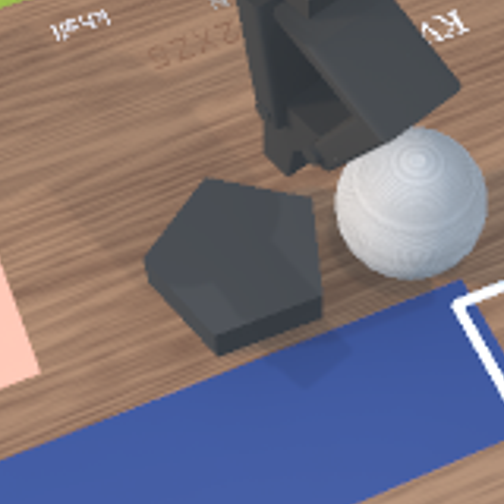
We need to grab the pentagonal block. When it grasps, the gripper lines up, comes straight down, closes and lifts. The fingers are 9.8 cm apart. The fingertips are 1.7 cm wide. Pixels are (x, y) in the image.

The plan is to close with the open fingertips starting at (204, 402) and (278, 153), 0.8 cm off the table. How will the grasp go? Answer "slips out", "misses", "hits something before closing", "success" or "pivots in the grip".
success
